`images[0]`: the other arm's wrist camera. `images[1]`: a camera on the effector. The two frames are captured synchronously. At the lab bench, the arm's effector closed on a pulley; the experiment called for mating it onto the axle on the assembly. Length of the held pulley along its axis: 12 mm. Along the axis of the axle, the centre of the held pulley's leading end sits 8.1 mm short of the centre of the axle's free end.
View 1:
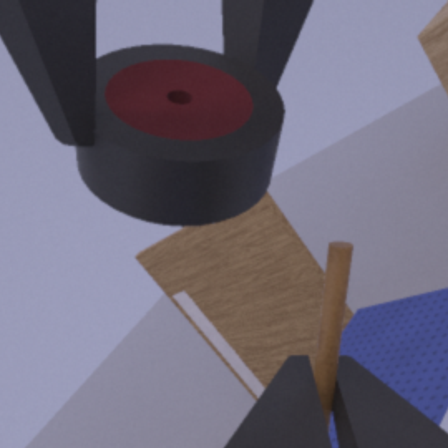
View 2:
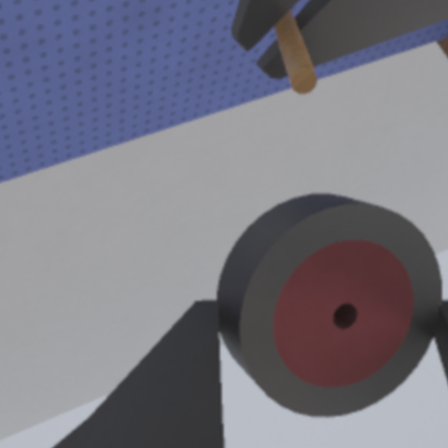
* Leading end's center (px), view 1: [175, 165]
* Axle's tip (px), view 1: [340, 244]
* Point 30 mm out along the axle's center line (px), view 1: [370, 2]
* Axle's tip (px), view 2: [304, 81]
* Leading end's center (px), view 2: [310, 294]
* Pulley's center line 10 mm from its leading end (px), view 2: [338, 312]
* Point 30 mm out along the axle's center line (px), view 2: [342, 192]
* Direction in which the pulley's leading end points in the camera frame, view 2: [-0.27, -0.33, 0.90]
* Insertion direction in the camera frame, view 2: [-0.01, -0.67, 0.74]
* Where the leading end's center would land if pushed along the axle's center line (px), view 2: [303, 264]
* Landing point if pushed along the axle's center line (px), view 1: [175, 214]

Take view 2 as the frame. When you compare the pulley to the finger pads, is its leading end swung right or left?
Left

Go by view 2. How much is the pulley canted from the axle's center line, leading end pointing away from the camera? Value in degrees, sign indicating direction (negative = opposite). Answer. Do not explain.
16

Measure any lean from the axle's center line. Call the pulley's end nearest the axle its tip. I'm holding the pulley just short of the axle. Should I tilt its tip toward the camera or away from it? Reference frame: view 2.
Toward the camera.

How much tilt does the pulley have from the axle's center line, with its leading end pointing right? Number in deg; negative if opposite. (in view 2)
-22

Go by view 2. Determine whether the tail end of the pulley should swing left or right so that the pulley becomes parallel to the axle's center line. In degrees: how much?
22 degrees left

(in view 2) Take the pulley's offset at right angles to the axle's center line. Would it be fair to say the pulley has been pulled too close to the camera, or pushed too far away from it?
pushed

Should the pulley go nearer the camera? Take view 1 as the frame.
Yes
